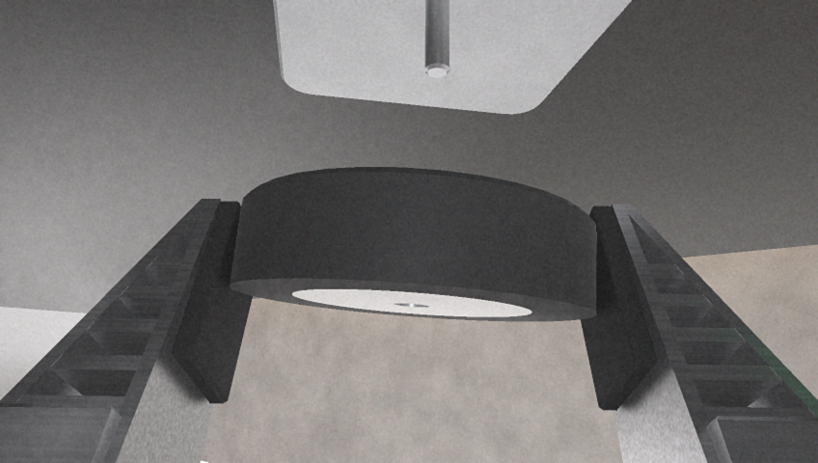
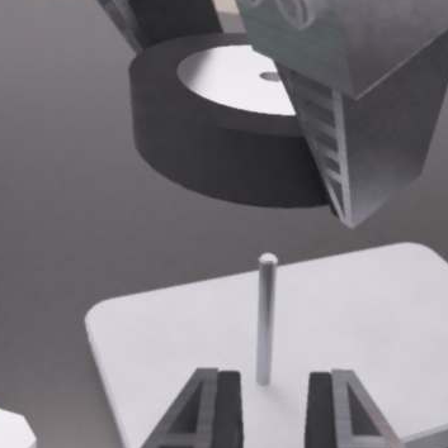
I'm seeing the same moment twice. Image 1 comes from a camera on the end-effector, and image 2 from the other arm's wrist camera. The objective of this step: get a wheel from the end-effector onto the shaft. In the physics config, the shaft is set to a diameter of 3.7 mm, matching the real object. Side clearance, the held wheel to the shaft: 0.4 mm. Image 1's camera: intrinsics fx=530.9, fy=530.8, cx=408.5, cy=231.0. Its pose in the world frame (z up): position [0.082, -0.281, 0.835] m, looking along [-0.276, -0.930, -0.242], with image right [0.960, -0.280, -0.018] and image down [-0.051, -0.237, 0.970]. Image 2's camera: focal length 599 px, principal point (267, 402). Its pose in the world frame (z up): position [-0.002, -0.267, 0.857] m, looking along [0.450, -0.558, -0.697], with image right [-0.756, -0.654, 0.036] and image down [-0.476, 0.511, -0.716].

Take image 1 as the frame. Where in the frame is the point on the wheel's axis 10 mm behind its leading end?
(412, 299)
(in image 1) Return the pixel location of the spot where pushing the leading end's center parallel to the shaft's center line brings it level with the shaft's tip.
(419, 61)
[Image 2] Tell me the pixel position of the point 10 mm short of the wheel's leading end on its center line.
(272, 82)
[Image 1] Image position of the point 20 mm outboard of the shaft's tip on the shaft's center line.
(436, 202)
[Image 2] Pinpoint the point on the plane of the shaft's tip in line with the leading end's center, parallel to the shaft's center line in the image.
(263, 267)
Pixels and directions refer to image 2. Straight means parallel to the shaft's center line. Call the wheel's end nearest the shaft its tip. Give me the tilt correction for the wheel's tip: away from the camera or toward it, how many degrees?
Toward the camera, 2°
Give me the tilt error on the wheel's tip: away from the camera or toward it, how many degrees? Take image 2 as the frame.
Away from the camera, 2°
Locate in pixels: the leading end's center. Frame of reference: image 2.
(267, 145)
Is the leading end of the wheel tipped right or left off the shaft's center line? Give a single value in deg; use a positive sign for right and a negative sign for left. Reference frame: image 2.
-3
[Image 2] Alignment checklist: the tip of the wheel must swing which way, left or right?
right
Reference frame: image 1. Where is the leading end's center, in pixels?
(417, 223)
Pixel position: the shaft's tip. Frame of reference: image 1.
(437, 72)
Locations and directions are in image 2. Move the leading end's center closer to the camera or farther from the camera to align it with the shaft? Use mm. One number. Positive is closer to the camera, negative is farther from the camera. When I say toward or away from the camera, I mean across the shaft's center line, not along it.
-4
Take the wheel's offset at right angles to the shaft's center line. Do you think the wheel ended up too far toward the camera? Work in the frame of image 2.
Yes
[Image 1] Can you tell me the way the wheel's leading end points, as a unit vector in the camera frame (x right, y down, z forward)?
[0.08, -0.97, 0.22]
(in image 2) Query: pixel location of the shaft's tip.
(268, 257)
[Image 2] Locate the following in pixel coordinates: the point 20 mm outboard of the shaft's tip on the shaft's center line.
(272, 158)
